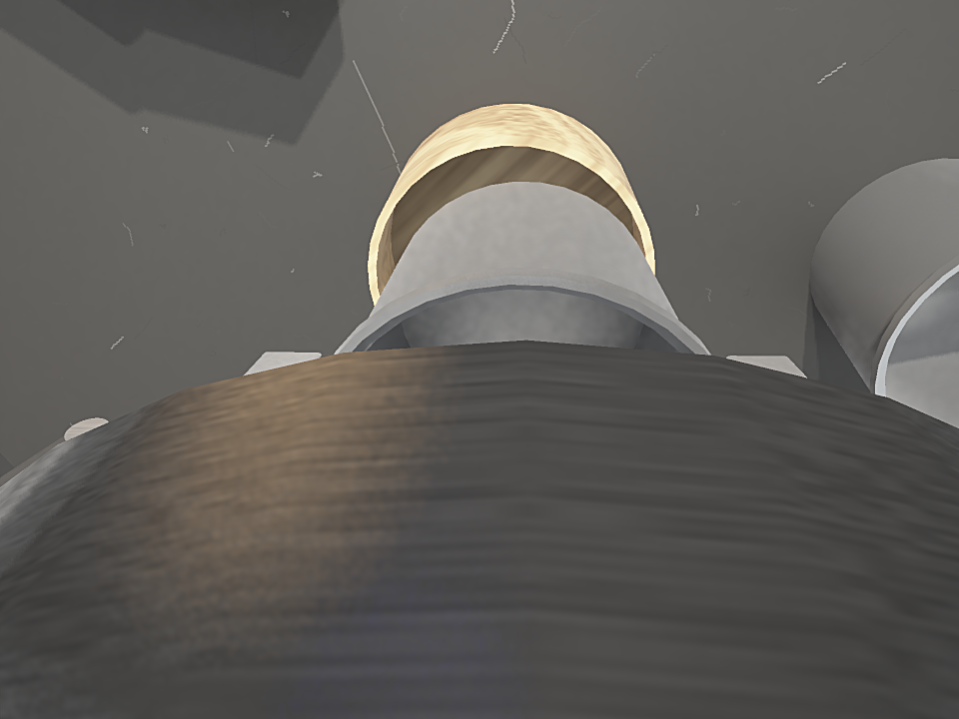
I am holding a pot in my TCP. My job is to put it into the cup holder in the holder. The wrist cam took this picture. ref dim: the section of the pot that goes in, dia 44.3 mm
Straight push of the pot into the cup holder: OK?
Yes. It's lined up and straight, so slide it straight in.
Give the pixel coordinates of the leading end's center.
(521, 308)
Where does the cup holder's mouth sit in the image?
(509, 281)
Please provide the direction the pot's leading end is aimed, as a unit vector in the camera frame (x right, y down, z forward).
[0.06, -0.53, 0.85]
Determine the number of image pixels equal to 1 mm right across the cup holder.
5.2
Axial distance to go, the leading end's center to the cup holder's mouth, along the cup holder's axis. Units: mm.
14.3 mm
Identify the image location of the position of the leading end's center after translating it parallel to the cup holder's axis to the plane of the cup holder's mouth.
(521, 273)
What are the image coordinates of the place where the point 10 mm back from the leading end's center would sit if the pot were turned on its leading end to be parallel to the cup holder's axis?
(521, 337)
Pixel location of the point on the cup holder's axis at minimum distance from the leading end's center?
(508, 317)
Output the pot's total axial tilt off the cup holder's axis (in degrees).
0°
